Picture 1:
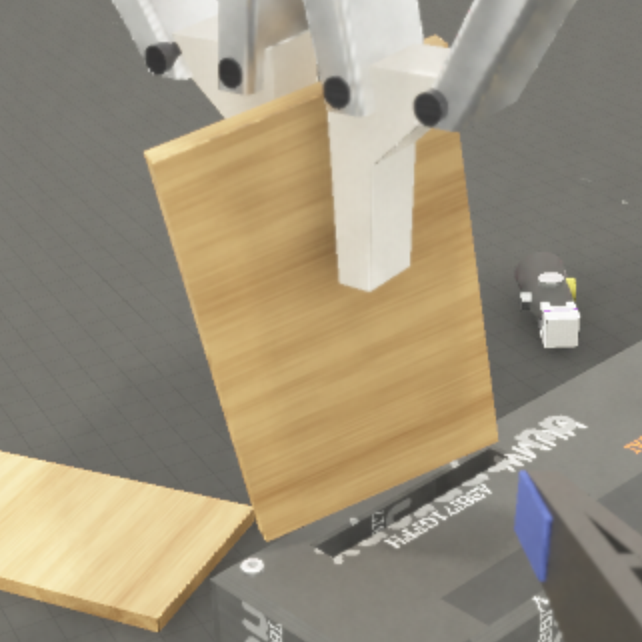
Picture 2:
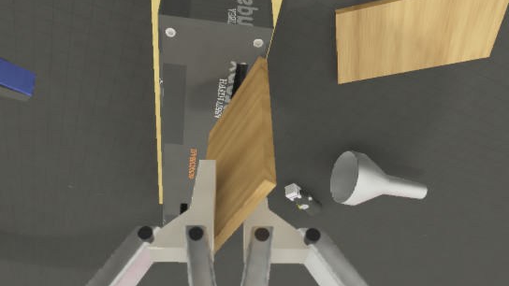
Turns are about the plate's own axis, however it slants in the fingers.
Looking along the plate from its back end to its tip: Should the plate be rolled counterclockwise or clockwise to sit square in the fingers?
Counterclockwise
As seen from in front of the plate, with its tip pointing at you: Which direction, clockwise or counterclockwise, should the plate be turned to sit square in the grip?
Clockwise
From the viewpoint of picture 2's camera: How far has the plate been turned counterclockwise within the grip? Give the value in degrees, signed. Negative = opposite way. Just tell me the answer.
-29
